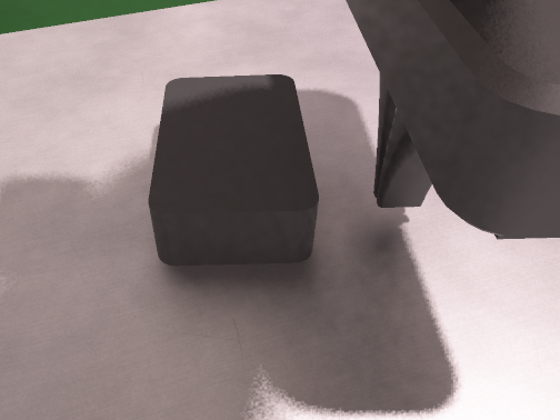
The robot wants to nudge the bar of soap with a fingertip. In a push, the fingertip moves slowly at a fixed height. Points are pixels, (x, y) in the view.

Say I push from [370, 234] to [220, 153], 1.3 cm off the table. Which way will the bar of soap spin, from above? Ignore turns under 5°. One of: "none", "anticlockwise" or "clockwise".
clockwise
